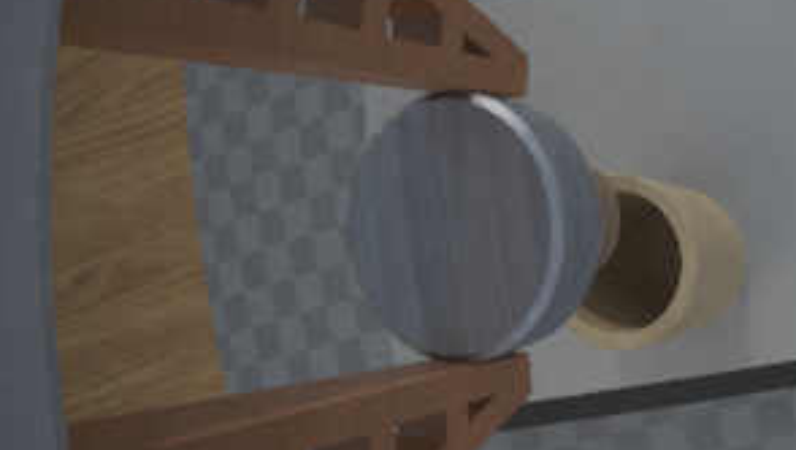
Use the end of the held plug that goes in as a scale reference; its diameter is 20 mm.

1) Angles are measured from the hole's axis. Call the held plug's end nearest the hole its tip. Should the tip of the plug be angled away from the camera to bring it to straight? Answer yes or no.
yes
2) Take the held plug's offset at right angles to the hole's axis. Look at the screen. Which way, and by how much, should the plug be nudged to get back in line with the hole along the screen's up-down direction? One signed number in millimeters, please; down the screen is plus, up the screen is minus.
+5.6 mm
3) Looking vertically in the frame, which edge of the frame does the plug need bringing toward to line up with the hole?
The bottom edge
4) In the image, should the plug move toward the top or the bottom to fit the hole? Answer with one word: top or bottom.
bottom
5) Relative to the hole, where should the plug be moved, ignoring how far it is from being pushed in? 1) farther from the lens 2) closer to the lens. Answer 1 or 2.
2
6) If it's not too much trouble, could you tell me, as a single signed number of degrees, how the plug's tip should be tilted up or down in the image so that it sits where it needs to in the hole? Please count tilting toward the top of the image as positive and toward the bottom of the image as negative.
-3°
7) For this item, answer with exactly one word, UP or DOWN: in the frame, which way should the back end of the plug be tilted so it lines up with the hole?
UP
